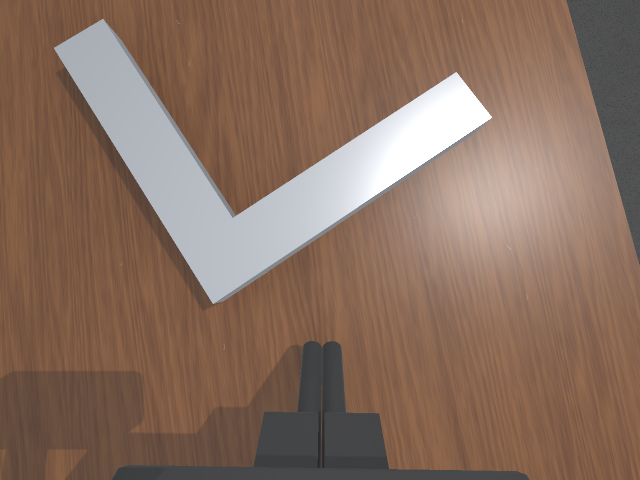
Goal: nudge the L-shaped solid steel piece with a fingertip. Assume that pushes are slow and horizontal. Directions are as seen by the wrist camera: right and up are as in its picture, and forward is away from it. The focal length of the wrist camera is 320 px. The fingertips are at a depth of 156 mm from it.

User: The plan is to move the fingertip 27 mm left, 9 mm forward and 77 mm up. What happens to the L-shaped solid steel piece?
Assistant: It slides along with almost no turn.
